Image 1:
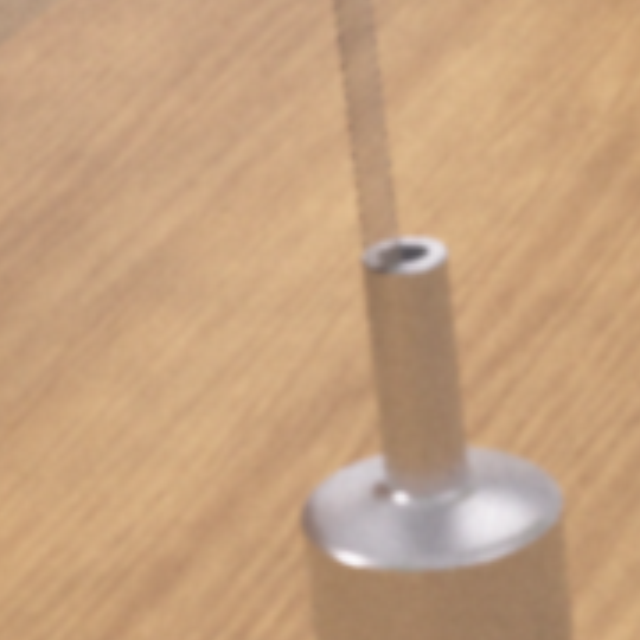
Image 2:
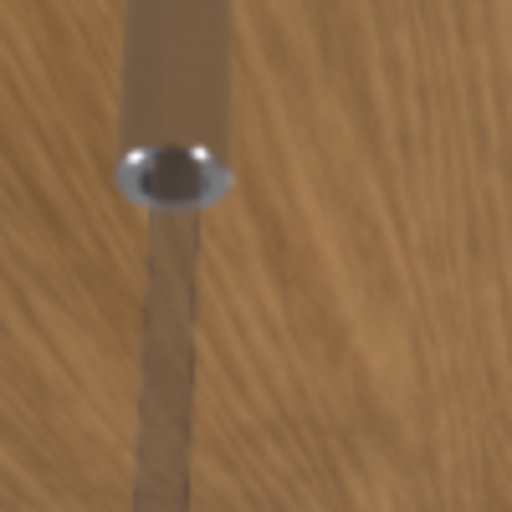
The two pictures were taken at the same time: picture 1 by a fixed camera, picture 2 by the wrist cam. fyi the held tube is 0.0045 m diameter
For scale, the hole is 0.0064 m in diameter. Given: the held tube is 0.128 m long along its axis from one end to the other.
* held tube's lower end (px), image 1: (383, 262)
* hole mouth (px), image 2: (173, 183)
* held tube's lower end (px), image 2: (176, 163)

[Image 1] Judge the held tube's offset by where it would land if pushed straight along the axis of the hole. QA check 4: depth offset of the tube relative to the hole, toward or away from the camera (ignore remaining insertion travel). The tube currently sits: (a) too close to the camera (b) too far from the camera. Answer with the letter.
a

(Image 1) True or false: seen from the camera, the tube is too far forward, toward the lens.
True

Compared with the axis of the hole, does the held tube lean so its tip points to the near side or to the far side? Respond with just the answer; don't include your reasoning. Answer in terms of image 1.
far side
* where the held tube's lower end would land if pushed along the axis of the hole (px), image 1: (383, 264)
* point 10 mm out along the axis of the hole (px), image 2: (170, 278)
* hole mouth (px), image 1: (403, 253)
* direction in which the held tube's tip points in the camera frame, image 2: [0.06, -0.88, 0.48]
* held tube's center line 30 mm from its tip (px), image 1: (356, 34)
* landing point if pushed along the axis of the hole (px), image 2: (177, 161)
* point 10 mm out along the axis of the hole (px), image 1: (396, 178)
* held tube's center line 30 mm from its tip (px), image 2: (162, 467)
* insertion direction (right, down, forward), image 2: [0.05, -0.89, 0.45]

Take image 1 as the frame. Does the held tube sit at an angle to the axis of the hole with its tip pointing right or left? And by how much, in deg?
right, 1 degree

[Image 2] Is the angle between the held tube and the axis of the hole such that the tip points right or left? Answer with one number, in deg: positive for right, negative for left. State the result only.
1

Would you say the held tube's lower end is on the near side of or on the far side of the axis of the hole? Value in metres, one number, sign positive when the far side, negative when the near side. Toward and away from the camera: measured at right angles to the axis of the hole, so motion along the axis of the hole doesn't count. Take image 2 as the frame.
-0.0037
